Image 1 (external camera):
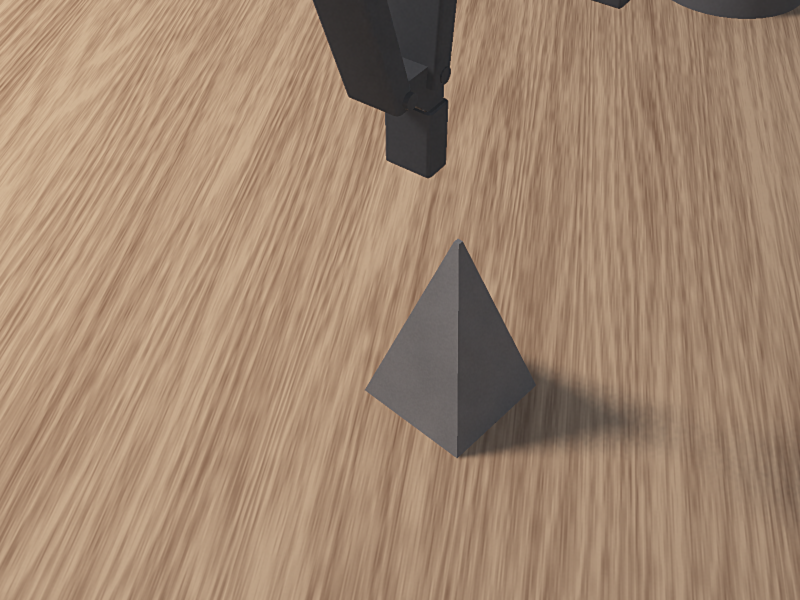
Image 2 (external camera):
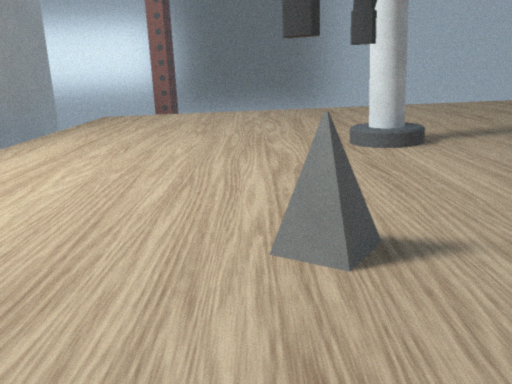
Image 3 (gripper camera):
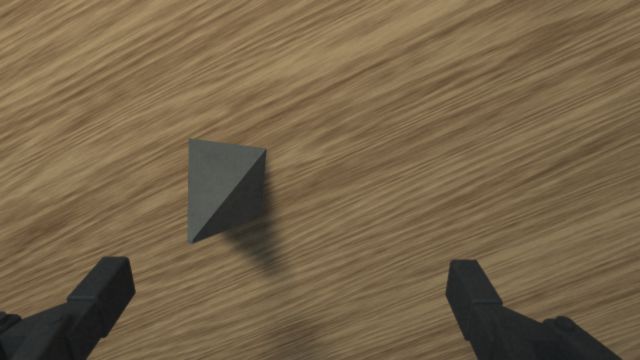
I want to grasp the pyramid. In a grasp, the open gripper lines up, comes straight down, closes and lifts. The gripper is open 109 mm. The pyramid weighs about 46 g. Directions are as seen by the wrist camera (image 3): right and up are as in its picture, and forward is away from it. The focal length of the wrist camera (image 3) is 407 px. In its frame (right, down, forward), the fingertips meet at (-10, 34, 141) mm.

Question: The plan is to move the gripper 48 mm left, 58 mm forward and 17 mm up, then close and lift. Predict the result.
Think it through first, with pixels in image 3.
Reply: Open fingertips: (90, 212) and (312, 214)
Their height above the table: 47 mm
Way in: clear.
The fingers overlap it by 25 mm from their tips.
Width at the pads: 17 mm
Once gripped, the pads press on it about 15° from head-on.
Weight: about 46 g
Center of mass: (218, 191), 1 mm horizontally from the middle of where it's gripped
The pads can hold that.
Answer: It's held firmly, and lifts cleanly.
